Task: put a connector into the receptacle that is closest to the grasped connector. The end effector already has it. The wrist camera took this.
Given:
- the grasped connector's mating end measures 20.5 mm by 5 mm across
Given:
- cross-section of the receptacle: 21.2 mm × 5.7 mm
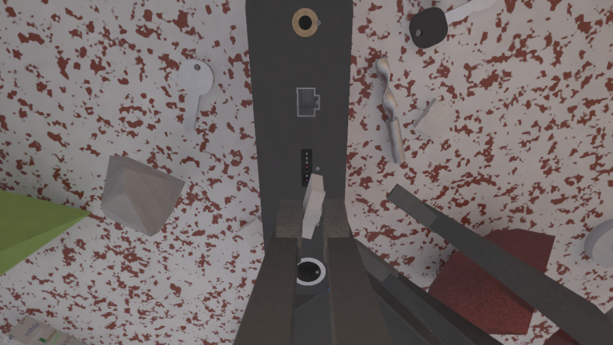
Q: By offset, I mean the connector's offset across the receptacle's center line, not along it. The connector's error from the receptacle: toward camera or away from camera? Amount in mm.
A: Away from camera, 2 mm.
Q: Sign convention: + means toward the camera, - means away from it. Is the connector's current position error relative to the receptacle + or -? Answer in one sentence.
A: The error is -.
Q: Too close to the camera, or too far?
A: Too far.
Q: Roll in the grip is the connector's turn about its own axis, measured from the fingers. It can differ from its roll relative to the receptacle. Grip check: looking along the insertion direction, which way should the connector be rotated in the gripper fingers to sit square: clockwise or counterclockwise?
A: Counterclockwise
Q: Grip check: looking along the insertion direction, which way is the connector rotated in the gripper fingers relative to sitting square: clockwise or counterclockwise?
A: Clockwise
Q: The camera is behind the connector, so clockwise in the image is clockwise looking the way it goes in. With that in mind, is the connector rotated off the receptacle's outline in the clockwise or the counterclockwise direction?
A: It's rotated off in the clockwise direction.
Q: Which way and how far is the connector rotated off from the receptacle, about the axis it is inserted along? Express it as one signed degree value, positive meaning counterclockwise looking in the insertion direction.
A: -15°
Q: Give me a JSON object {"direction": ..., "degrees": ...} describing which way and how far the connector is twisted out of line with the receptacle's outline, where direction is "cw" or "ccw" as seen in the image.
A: {"direction": "cw", "degrees": 15}
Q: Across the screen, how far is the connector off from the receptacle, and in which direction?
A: 2 mm to the right
